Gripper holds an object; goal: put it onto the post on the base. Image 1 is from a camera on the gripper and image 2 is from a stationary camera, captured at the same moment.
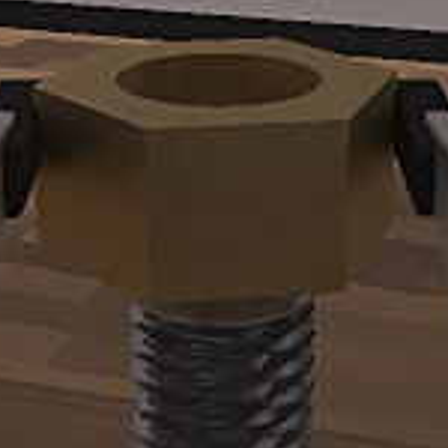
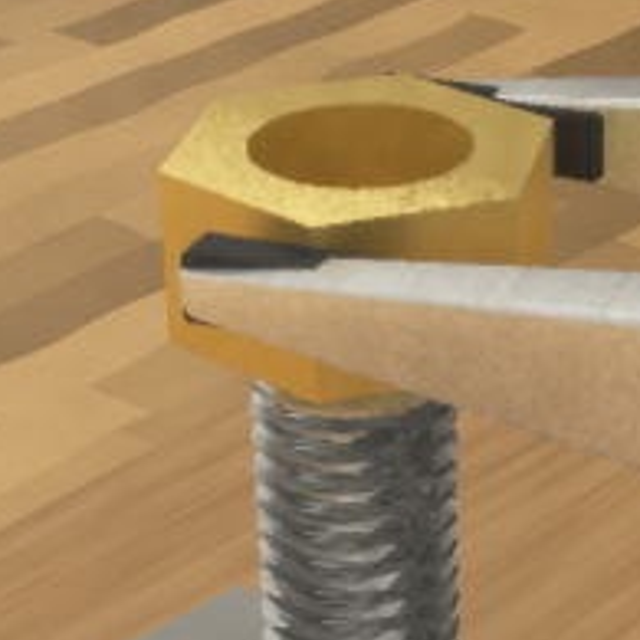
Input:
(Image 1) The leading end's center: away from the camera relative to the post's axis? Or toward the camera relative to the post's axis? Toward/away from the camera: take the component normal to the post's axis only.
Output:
Toward
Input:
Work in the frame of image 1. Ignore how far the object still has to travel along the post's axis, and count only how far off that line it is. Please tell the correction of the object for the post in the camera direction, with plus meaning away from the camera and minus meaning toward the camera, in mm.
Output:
+1.7 mm
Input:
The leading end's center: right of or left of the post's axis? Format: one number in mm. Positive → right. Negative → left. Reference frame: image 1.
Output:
-0.4
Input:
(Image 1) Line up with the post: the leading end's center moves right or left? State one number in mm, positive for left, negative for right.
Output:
-0.4
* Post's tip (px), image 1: [222, 278]
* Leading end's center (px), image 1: [219, 237]
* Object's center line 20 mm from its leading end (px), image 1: [219, 81]
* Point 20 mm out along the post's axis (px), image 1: [222, 125]
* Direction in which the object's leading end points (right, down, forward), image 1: [0.00, 0.97, 0.26]
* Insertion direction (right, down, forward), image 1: [0.00, 0.97, 0.26]
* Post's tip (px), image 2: [353, 359]
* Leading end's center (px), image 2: [364, 314]
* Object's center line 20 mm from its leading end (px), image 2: [360, 148]
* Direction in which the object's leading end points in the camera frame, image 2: [-0.01, 0.90, 0.45]
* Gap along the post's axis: 6.1 mm
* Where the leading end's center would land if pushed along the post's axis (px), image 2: [366, 363]
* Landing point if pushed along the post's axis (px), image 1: [218, 283]
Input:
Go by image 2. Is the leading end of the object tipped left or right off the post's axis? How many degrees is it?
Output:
0.0°
